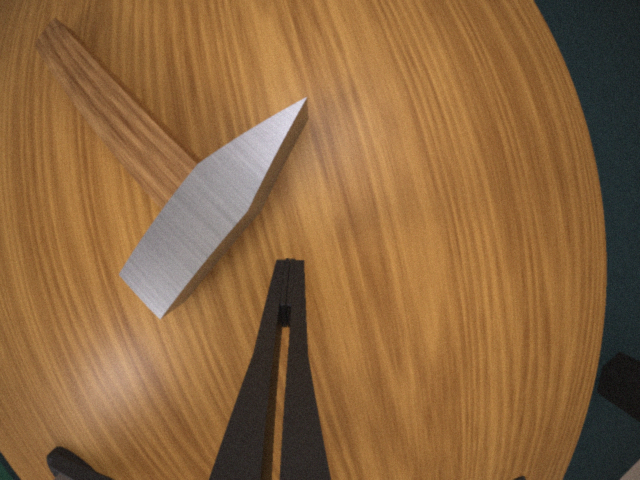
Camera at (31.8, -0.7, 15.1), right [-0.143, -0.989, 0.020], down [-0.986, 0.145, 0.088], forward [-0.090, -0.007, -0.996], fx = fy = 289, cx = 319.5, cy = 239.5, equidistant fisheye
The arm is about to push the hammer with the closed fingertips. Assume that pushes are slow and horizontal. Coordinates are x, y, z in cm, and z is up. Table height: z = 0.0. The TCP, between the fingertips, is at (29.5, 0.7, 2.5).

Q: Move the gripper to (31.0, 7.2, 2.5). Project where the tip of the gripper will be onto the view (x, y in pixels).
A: (156, 255)

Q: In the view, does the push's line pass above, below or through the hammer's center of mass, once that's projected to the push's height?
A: Below it

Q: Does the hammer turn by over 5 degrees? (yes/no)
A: yes
